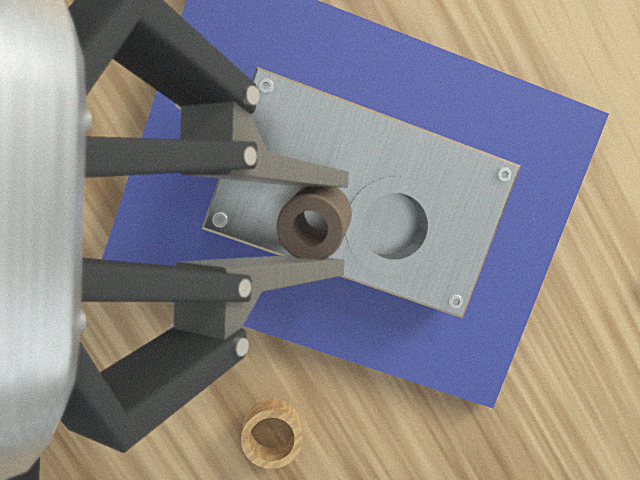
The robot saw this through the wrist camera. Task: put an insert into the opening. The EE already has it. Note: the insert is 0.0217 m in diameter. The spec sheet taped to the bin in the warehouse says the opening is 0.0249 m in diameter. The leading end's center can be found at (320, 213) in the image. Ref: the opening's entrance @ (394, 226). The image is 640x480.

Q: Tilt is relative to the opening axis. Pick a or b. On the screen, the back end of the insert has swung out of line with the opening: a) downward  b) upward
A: a

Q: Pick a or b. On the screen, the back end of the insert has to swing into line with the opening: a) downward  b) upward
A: b

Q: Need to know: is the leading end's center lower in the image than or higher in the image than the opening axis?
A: higher

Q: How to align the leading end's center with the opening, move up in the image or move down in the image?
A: down

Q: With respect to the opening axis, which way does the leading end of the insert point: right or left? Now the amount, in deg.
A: right, 12.5°

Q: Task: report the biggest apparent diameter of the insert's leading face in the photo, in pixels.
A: 62 px

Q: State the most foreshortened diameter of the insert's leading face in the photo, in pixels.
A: 60 px

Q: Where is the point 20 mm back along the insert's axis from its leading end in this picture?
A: (311, 227)

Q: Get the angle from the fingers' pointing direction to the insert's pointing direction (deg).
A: 29.3°

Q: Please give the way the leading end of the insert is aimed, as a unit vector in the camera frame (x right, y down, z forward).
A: [0.16, -0.26, 0.95]

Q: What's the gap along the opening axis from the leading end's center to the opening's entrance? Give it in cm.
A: Hard to tell when looking along the axis: roughly 0.00 to 1.70 cm. A look from the side would settle it.

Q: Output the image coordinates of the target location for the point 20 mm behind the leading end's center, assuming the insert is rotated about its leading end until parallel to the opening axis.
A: (324, 217)

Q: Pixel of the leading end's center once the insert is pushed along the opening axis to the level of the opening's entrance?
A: (318, 210)

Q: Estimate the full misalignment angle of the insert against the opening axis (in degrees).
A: 15.5°
